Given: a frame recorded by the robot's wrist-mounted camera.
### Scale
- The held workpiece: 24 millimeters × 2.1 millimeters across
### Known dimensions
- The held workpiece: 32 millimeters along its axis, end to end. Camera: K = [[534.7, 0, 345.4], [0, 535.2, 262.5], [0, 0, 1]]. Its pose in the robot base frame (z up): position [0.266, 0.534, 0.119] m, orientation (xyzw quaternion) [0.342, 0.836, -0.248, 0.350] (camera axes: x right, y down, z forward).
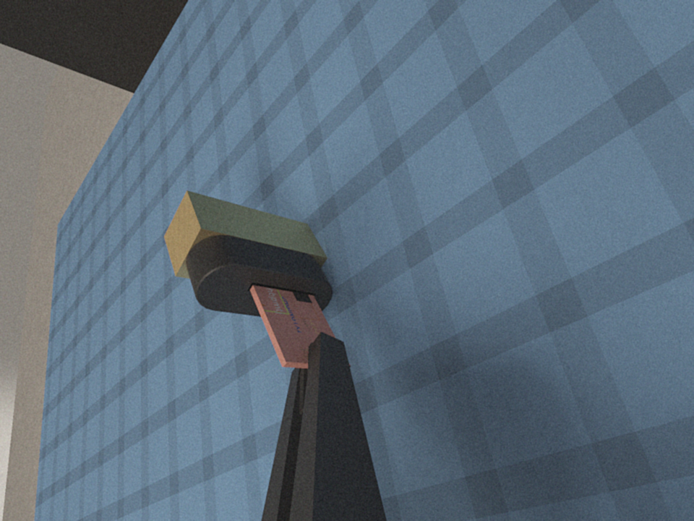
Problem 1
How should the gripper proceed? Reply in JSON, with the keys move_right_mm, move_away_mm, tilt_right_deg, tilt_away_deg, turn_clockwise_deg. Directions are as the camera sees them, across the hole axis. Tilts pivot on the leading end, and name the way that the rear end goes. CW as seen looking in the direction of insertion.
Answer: {"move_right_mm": 0.1, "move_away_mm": 0.1, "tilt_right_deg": 0, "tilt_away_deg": 0, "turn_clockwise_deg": 0}
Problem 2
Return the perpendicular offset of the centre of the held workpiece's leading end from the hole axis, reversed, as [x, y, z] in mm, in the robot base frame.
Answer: [0.0, 0.0, -0.2]
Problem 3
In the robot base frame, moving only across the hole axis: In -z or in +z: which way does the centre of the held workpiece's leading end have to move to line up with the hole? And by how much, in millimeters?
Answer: 0.2 mm -z
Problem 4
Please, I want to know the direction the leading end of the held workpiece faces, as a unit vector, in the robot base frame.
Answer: [0.00, -1.00, 0.00]
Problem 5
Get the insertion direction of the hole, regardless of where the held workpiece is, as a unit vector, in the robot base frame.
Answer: [0.00, -1.00, 0.00]
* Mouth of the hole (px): (283, 292)
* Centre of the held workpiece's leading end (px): (282, 292)
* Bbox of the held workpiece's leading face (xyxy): [249, 284, 313, 299]
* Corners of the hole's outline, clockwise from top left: (252, 282), (316, 293), (311, 301), (247, 290)
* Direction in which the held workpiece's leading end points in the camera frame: [-0.40, -0.64, 0.66]
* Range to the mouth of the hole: 17.8 cm
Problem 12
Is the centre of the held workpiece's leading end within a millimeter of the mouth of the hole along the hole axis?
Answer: Yes
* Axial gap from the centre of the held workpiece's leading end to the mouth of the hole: 0.2 mm
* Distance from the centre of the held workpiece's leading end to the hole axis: 0.2 mm
